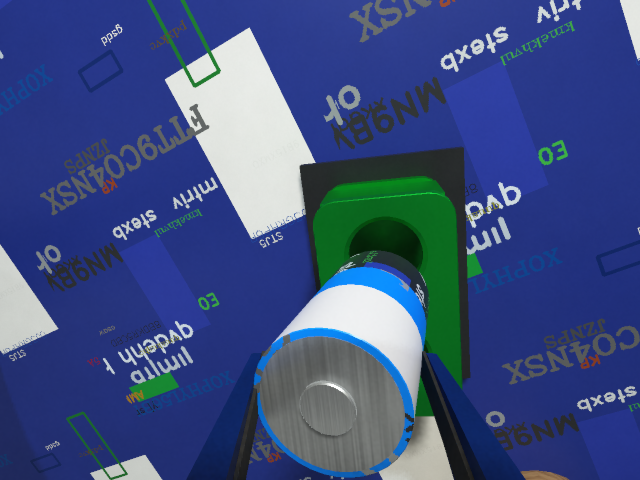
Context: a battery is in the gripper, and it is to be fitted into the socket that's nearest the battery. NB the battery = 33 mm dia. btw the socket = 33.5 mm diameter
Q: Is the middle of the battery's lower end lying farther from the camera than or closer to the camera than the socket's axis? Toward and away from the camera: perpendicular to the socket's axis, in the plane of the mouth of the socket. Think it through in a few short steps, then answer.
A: Tip at (378, 298), socket at (385, 256)
Gap along the axis ≈ 51.3 mm
Pushed straight in, it lands at (379, 249)
Its miss has a component of 7.3 px closer to the camera
Scale that way ≈ 2.1 px/mm
Offset = 7.3 / 2.1 = 3.5 mm
So: Closer

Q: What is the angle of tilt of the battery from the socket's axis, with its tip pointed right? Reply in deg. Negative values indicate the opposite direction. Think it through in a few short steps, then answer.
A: Tip at (378, 298)
50 mm back along its center line: (342, 377)
If it were straight, that would be at (376, 394)
The difference has a component of 34.5 px left
At about 4.55 px/mm, that's 34.5 / 4.55 = 7.6 mm
Its rear end leans asin(7.6 / 50) = 9° that way, so its tip points right
So: +9

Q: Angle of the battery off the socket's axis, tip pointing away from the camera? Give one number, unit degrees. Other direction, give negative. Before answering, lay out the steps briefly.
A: Tip at (378, 298)
50 mm back along its center line: (342, 377)
If it were straight, that would be at (376, 394)
The difference has a component of 13.9 px closer to the camera
At about 3.88 px/mm, that's 13.9 / 3.88 = 3.6 mm
Its rear end leans asin(3.6 / 50) = 4° that way, so its tip points farther from the camera
So: +4
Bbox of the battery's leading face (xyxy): [330, 250, 429, 343]
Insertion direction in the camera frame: [0.14, -0.29, 0.95]
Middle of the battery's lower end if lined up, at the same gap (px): (386, 307)
